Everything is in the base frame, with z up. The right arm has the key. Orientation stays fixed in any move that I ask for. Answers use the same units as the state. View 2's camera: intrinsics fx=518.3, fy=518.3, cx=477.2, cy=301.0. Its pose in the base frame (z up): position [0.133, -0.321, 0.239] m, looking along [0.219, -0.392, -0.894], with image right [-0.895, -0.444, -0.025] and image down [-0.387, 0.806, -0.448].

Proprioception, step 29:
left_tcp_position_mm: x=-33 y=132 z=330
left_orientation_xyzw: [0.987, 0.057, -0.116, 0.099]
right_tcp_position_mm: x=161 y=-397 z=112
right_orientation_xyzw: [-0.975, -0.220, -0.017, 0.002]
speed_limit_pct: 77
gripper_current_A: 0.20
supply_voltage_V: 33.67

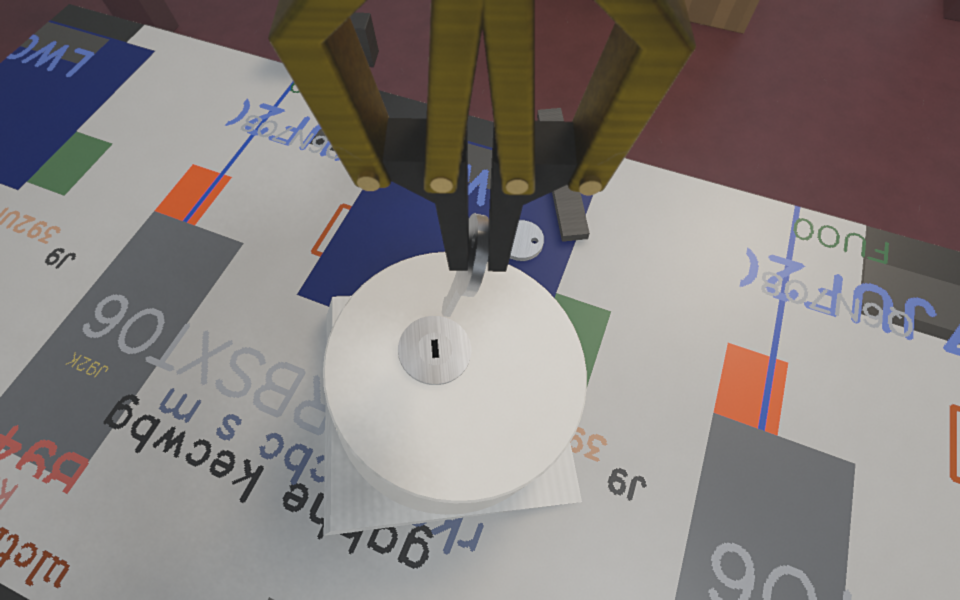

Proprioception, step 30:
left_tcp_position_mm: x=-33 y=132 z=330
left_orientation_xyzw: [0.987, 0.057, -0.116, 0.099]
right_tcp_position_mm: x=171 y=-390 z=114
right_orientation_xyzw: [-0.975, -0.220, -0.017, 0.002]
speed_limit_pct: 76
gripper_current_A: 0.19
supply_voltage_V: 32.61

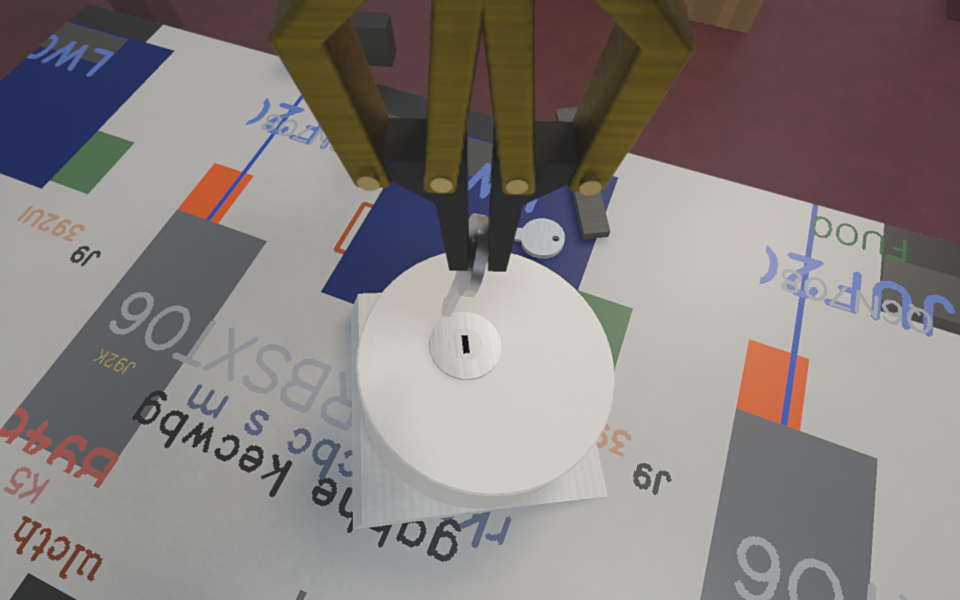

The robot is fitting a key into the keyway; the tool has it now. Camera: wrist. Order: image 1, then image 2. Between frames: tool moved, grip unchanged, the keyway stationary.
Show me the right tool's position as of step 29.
x=161 y=-397 z=112
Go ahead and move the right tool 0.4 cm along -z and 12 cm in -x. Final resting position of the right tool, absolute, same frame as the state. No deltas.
x=51 y=-390 z=110
